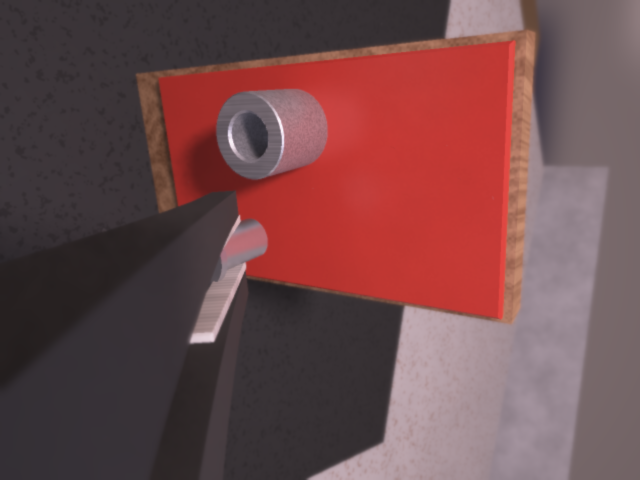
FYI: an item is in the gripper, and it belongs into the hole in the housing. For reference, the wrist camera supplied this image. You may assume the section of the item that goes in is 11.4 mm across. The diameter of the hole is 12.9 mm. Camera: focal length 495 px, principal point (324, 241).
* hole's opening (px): (247, 136)
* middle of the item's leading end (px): (252, 237)
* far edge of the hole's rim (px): (231, 143)
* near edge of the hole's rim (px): (265, 130)
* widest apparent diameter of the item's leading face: 39 px
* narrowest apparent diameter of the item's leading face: 28 px
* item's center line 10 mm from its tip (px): (227, 247)
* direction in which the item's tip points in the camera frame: [0.56, -0.27, 0.78]
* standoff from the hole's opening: 3 mm
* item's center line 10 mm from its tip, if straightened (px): (229, 247)
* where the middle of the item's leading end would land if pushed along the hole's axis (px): (258, 235)
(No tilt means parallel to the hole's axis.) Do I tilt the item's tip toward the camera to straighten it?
No.
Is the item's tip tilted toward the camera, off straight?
Yes.
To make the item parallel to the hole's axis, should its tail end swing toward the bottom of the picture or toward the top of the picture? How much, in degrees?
down, 1°
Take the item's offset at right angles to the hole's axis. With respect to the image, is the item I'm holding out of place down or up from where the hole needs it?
down
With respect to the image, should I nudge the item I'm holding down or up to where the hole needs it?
up
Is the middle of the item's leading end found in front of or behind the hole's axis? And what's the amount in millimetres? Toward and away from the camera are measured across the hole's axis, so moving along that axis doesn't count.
behind, 8 mm
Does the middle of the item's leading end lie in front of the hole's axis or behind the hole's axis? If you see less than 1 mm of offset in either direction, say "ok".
behind
